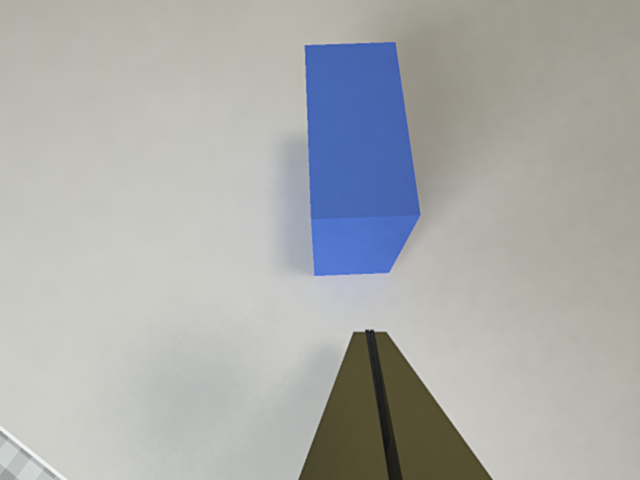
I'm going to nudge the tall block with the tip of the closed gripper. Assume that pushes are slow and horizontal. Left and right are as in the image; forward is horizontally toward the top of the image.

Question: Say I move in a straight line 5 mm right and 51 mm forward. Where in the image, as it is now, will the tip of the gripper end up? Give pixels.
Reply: (375, 200)

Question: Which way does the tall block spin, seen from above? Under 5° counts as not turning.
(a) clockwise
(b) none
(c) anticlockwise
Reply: c
